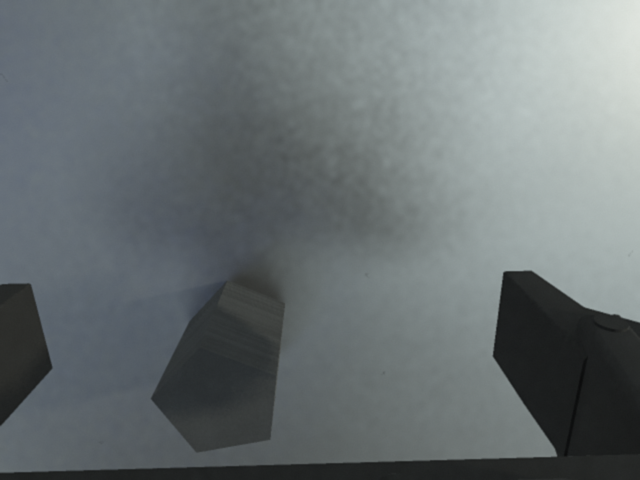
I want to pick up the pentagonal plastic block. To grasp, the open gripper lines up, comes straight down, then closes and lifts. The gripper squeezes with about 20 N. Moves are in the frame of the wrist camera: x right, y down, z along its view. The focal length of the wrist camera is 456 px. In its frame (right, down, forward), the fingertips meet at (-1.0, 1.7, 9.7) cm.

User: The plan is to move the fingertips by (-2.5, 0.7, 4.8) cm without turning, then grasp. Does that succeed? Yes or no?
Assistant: Yes

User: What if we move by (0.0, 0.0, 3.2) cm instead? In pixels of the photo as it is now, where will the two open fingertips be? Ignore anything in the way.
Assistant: (112, 305) and (453, 297)

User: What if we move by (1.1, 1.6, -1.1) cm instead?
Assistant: (64, 423) and (580, 409)

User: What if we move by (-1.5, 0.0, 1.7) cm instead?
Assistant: (24, 314) and (412, 304)

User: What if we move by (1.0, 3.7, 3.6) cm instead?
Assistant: (152, 431) and (483, 422)

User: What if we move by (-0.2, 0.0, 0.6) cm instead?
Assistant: (52, 322) and (479, 311)

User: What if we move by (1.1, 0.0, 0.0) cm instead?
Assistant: (93, 327) and (548, 315)
